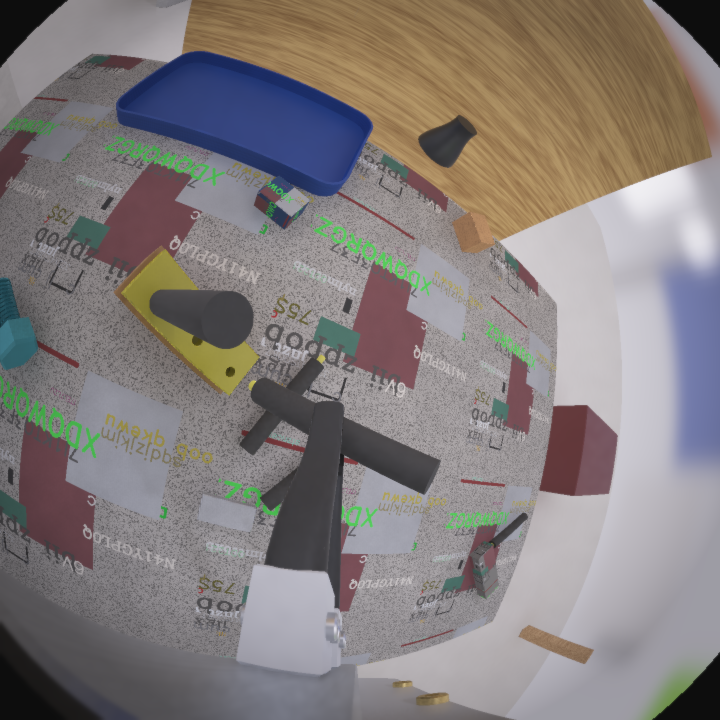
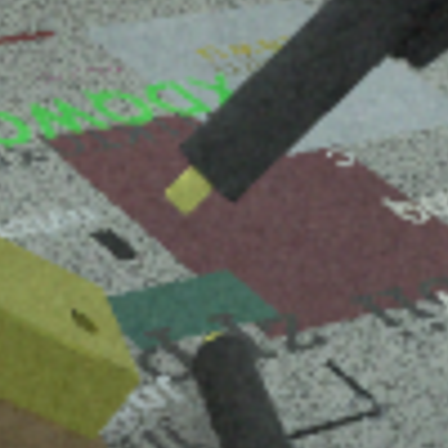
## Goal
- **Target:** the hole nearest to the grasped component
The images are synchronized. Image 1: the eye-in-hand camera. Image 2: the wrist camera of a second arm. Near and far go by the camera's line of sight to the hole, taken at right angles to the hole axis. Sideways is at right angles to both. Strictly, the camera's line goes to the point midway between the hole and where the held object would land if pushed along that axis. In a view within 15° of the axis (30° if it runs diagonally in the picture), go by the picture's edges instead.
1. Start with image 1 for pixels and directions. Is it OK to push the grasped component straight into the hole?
No. Swing the grasped component's rear end 11° nearer to the camera, pivoting on its tip. Then guide it straight in.
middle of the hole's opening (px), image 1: (230, 372)
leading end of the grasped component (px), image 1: (252, 385)
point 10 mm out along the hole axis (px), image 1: (239, 377)
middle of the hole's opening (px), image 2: (85, 322)
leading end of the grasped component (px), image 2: (176, 203)
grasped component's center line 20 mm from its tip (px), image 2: (275, 108)
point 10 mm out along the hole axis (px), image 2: (123, 272)
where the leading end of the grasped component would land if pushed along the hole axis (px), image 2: (84, 322)
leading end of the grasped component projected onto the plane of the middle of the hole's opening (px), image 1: (230, 372)
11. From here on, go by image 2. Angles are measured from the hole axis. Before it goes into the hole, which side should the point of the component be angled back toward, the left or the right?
It should be angled back toward the right.
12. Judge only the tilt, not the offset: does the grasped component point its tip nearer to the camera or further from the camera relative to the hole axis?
nearer
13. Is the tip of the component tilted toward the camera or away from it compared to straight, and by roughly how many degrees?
Toward the camera, 7°
